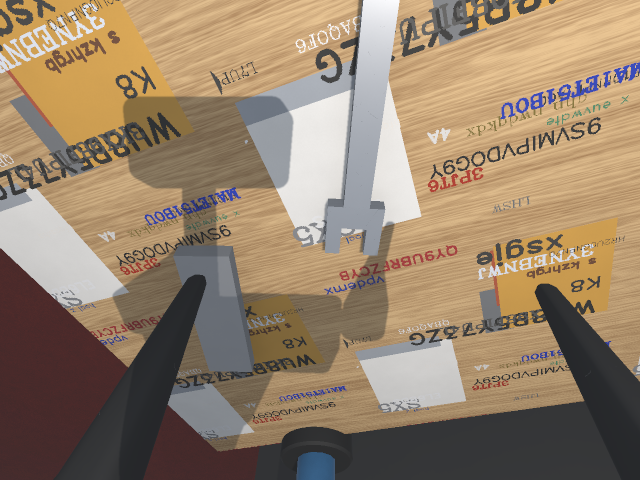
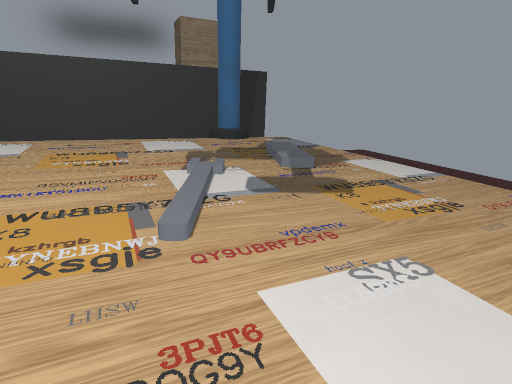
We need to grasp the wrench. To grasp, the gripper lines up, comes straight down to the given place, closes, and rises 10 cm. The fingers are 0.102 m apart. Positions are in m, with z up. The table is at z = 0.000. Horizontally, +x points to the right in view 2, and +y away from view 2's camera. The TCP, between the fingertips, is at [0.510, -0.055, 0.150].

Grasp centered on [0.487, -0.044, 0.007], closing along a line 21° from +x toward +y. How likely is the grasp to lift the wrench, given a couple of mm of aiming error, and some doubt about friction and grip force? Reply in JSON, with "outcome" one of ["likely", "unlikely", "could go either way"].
{"outcome": "likely"}
